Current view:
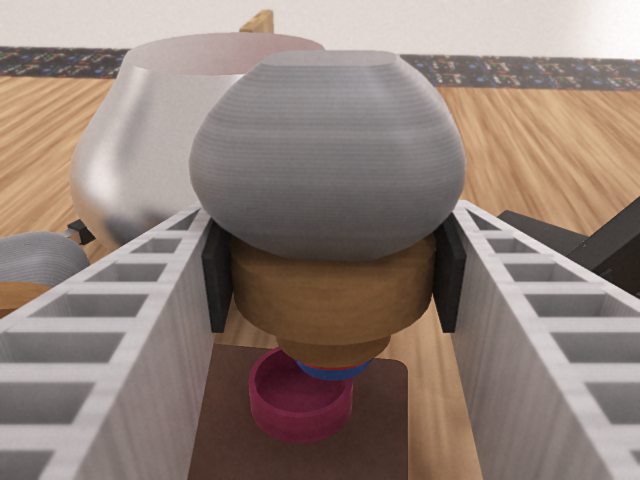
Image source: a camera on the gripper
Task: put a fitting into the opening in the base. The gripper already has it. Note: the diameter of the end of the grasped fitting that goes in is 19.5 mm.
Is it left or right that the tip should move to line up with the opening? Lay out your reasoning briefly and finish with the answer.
Tip at (333, 356), opening at (301, 376)
Gap along the axis ≈ 4.5 mm
Pushed straight in, it lands at (333, 372)
Its miss has a component of 32.4 px right
Scale that way ≈ 4.66 px/mm
Offset = 32.4 / 4.66 = 7.0 mm
Answer: Left
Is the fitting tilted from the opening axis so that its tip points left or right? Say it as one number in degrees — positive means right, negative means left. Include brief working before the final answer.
Tip at (333, 356)
50 mm back along its center line: (330, 121)
If it were straight, that would be at (336, 129)
The difference has a component of 4.6 px left
At about 5.88 px/mm, that's 4.6 / 5.88 = 0.8 mm
Its tail end leans asin(0.8 / 50) = 1° that way, so its tip points right
Answer: 1
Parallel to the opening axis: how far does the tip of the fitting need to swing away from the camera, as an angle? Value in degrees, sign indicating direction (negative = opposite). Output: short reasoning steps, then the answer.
Tip at (333, 356)
50 mm back along its center line: (330, 121)
If it were straight, that would be at (336, 129)
The difference has a component of 8.6 px farther from the camera
At about 1.95 px/mm, that's 8.6 / 1.95 = 4.4 mm
Its tail end leans asin(4.4 / 50) = 5° that way, so its tip points closer to the camera
Answer: 5
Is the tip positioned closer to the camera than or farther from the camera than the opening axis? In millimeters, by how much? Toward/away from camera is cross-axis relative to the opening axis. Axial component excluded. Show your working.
Tip at (333, 356), opening at (301, 376)
Gap along the axis ≈ 4.5 mm
Pushed straight in, it lands at (333, 372)
Its miss has a component of 3.8 px farther from the camera
Scale that way ≈ 3.32 px/mm
Offset = 3.8 / 3.32 = 1.1 mm
Answer: Farther, 1.1 mm
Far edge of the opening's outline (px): (301, 346)
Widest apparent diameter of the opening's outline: 92 px
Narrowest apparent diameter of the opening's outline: 66 px
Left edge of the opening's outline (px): (254, 377)
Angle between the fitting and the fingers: 96 deg
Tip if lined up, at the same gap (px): (300, 360)
